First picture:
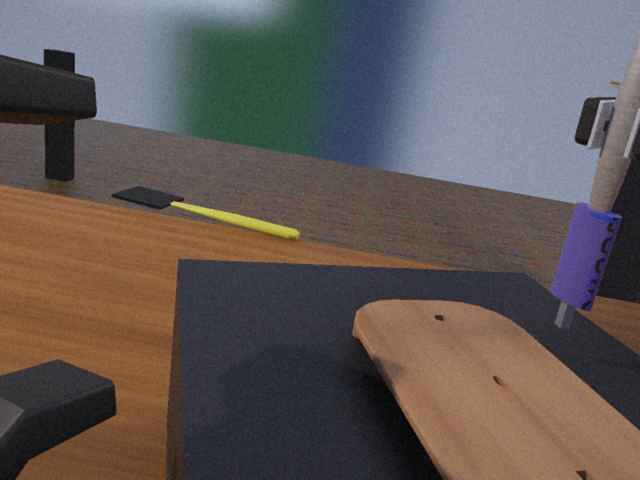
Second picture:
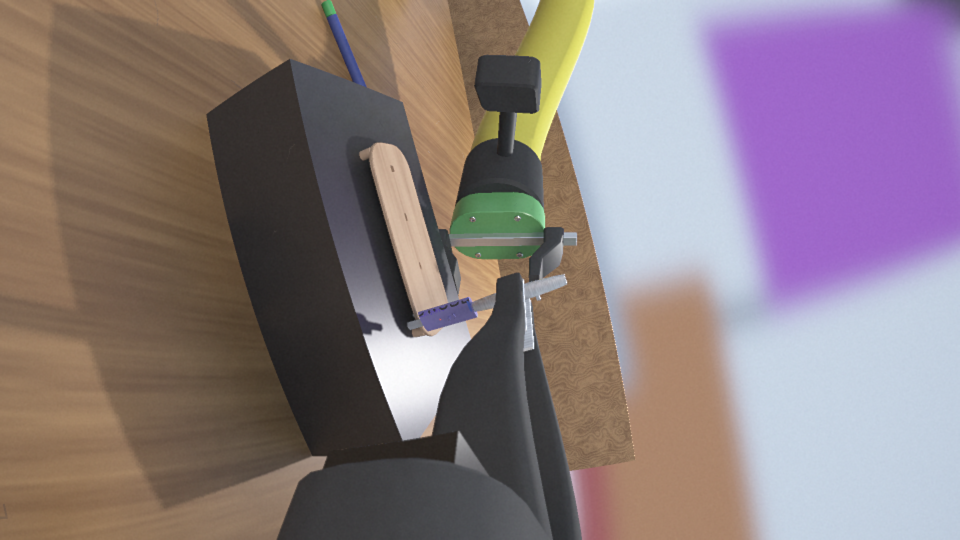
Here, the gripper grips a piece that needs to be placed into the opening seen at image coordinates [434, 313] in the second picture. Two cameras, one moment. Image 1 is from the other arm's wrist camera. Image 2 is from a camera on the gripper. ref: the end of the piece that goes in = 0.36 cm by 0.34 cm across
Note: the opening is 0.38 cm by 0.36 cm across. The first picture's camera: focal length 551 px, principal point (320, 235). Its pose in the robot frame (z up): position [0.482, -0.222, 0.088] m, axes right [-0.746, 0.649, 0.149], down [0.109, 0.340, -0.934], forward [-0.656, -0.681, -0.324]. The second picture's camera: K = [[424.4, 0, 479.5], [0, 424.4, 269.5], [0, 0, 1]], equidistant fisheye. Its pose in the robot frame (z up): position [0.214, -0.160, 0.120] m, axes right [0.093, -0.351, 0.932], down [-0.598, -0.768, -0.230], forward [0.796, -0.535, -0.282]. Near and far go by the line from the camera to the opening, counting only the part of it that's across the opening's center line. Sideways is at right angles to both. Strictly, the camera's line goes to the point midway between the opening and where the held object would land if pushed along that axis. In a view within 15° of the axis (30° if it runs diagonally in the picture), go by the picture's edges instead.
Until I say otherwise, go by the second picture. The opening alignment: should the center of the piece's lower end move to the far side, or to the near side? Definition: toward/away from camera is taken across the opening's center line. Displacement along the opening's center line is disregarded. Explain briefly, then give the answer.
The second picture: tip at (409, 325), opening at (434, 313)
The first picture: tip at (562, 325), opening at (441, 318)
Let g be the gap along the axis, d the offset away from the second picture's camera, and s the offset downward in the second picture
s ≈ 3.3 mm
In the second picture it looks -12.7 mm out along the axis: 0.92 g + 0.4 d = -12.7
In the first picture it looks 29.3 mm across the axis (right is positive): -0.94 d - 0.34 s = 29.3
Solving: g = 0.3 mm, d = -32.4 mm
Answer: far side
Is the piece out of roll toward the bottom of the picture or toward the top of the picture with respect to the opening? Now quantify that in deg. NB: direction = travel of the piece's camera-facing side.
Hard to tell from this view: somewhere between 3° up and 28° down. A closer look or another angle would help.
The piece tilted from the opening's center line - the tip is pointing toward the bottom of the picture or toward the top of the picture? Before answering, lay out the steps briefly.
Tip at (409, 325)
50 mm back along its center line: (514, 295)
If it were straight, that would be at (514, 303)
The difference has a component of 8.3 px toward the top of the picture
At about 2.39 px/mm, that's 8.3 / 2.39 = 3.5 mm
Its back end leans asin(3.5 / 50) = 4° that way, so its tip points toward the bottom of the picture
Answer: down
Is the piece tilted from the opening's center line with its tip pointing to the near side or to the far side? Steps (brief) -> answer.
If it were straight, the piece would be seen about 63° from end-on
It's seen about 66° from end-on
Its back end leans 66 - 63 = 3° to the far side, so its tip points to the near side
Answer: near side
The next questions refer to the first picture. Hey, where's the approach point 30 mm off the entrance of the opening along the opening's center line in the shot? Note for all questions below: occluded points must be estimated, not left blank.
(470, 200)
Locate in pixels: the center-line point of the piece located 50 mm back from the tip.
(623, 130)
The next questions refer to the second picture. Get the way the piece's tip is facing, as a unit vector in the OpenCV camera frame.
[-0.93, 0.30, 0.22]
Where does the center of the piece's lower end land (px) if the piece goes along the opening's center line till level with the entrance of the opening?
(408, 326)
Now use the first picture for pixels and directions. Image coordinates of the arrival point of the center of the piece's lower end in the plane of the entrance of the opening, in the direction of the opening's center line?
(561, 326)
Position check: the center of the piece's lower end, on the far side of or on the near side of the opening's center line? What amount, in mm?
far side, 17.2 mm
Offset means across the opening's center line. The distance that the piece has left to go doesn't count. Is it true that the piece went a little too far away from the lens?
Yes
